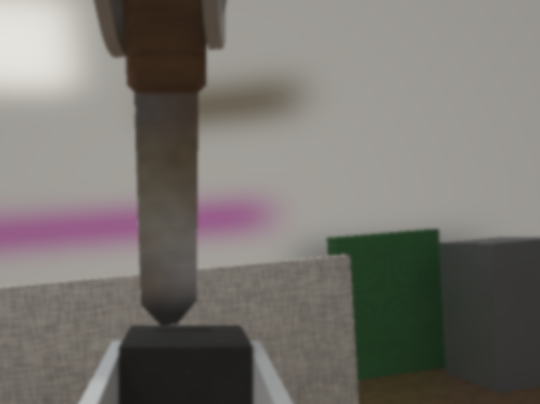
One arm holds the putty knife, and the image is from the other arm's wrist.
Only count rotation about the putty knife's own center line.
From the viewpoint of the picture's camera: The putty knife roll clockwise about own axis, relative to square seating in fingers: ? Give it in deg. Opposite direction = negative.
-18
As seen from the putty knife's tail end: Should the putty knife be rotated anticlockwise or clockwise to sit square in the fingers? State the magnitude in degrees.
Clockwise, 18°
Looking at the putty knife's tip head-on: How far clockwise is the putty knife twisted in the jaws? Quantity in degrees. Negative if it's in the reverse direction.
18
